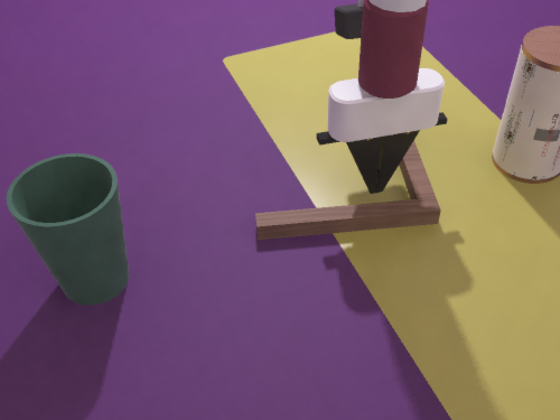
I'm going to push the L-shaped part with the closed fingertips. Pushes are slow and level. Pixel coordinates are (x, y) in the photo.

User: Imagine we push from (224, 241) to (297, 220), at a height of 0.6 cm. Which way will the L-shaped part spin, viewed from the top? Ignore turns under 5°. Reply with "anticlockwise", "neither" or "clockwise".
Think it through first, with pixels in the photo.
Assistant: In the photo, it goes mostly right.
The center of mass is at (374, 195).
The push's line passes through the center of mass.
Pushing right, through the center of mass, slides it with almost no turn.
Answer: neither
